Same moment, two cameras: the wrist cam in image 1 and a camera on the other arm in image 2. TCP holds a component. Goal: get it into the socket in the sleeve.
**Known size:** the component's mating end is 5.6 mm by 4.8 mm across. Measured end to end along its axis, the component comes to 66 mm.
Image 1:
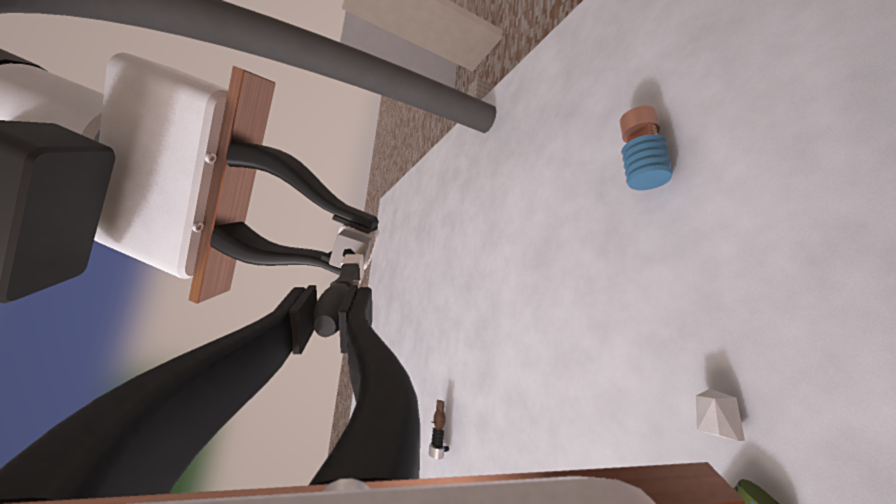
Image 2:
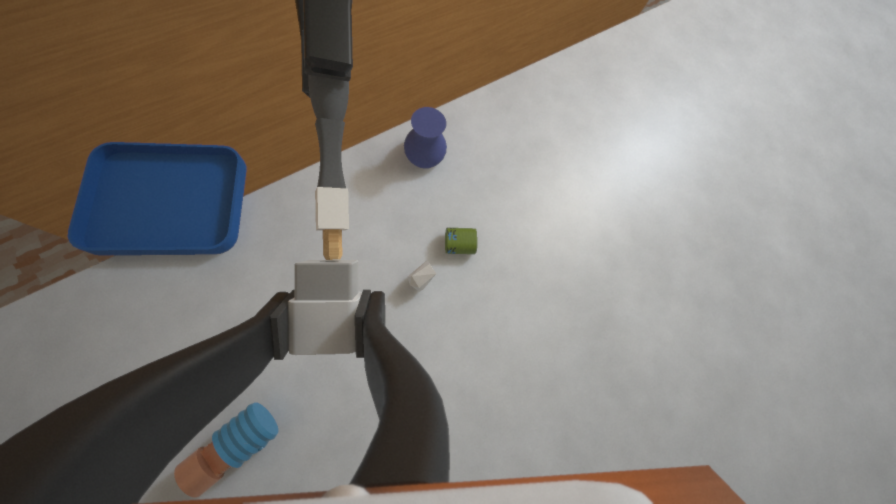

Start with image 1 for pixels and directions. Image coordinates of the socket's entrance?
(348, 254)
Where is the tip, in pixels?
(358, 258)
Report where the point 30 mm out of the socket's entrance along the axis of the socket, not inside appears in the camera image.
(330, 277)
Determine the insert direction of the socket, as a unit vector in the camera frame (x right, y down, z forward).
[-0.05, -0.28, 0.96]
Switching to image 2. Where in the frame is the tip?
(332, 259)
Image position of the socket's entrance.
(328, 261)
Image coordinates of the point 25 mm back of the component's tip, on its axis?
(331, 176)
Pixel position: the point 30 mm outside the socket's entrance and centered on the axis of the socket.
(328, 156)
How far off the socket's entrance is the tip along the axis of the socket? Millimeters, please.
0.2 mm
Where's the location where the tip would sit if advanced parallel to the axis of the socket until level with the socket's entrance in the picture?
(332, 260)
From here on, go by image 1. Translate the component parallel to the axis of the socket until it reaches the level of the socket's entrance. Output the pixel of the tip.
(358, 257)
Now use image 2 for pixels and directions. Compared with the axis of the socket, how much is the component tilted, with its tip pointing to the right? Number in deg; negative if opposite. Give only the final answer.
1
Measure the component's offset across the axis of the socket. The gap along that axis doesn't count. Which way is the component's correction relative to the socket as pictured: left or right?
Left
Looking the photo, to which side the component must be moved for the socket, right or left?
Left
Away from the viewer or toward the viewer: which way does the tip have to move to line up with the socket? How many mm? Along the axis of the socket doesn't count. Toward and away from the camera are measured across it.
Toward, 4.3 mm
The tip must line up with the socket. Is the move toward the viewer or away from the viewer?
Toward
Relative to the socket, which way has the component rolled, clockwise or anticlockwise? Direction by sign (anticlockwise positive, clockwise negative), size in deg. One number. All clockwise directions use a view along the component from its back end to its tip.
19
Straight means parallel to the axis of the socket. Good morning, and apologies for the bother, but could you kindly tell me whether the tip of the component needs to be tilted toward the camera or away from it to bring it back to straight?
Away
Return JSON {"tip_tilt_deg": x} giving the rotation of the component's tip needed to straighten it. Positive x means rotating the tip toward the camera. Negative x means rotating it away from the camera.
{"tip_tilt_deg": -3}
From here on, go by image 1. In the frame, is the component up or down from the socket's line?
It's down from the line in the frame.
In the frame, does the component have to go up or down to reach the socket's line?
It has to go up in the frame.
